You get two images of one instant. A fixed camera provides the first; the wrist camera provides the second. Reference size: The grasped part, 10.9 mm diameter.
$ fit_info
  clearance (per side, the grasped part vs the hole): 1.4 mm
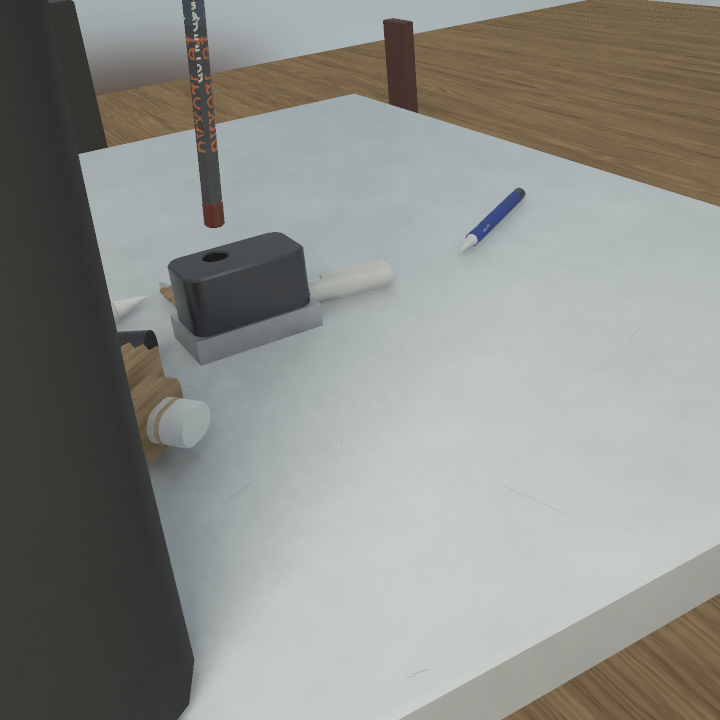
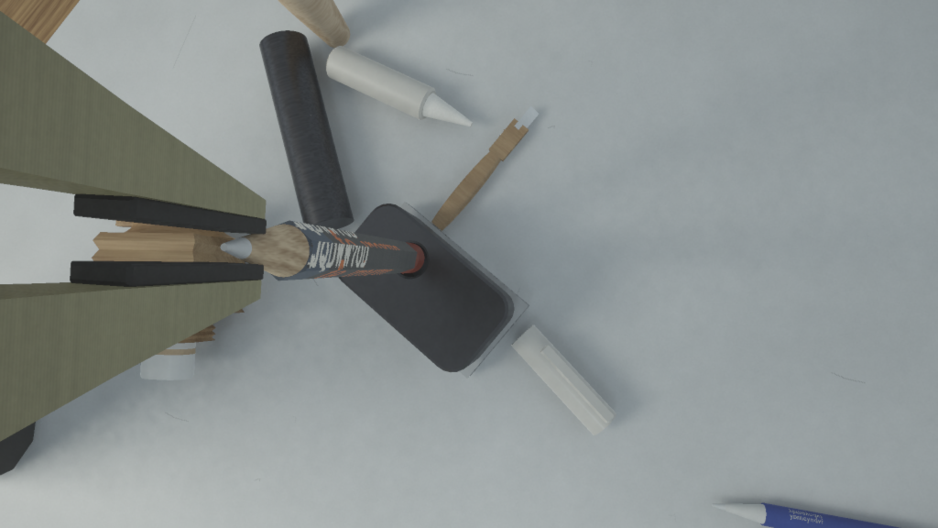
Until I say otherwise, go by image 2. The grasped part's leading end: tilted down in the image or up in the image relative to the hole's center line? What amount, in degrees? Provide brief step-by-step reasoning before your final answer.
Leading end at [410, 258]
50 mm back along its center line: [374, 255]
If it were straight, that would be at [366, 244]
The difference has a component of 11.6 px down in the image
At about 3.55 px/mm, that's 11.6 / 3.55 = 3.3 mm
Its rear end leans asin(3.3 / 50) = 4° that way, so its leading end points up in the image
Answer: 4 degrees up
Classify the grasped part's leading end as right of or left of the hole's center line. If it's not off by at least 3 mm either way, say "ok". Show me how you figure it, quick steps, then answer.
Leading end at [410, 258], hole at [410, 259]
Gap along the axis ≈ 16.0 mm
Pushed straight in, it lands at [420, 261]
Its miss has a component of 10.1 px right
Scale that way ≈ 2.49 px/mm
Offset = 10.1 / 2.49 = 4.1 mm
Answer: right
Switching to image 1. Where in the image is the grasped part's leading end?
[214, 225]
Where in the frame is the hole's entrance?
[215, 256]
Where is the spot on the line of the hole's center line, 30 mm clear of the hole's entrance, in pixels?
[205, 202]
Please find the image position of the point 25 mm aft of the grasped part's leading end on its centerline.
[210, 178]
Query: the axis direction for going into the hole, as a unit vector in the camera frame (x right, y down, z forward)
[0.09, 0.87, 0.48]
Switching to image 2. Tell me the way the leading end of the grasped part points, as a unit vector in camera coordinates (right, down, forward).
[0.10, 0.00, 0.99]
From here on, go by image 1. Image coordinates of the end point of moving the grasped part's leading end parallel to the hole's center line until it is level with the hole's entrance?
[219, 253]
